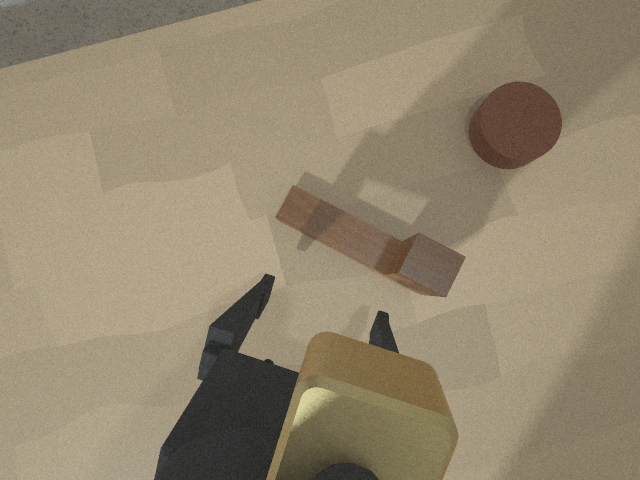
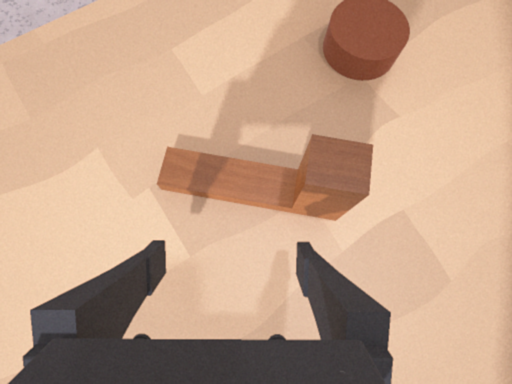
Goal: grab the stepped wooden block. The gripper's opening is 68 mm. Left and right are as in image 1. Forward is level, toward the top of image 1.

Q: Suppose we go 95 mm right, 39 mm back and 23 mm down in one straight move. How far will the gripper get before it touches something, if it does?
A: All the way
